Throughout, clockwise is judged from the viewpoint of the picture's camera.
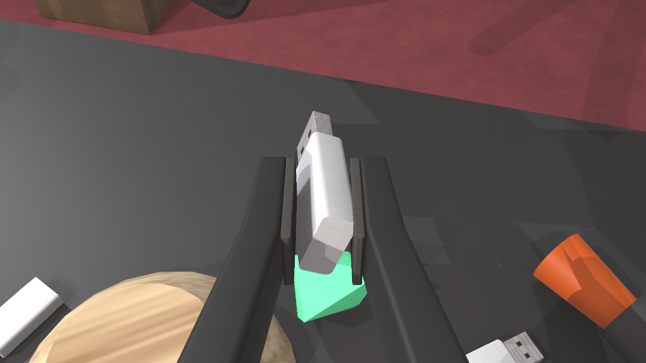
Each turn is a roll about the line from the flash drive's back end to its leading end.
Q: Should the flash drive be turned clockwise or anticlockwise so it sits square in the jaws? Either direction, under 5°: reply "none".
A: Anticlockwise
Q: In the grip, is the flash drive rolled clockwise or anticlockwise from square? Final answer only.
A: Clockwise
